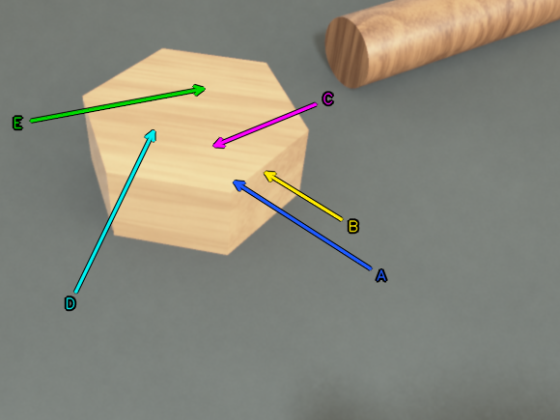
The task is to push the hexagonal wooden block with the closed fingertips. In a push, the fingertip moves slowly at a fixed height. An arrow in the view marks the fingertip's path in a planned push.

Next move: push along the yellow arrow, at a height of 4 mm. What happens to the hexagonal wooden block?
It slides, and turns counterclockwise by about 10° (seen from above).
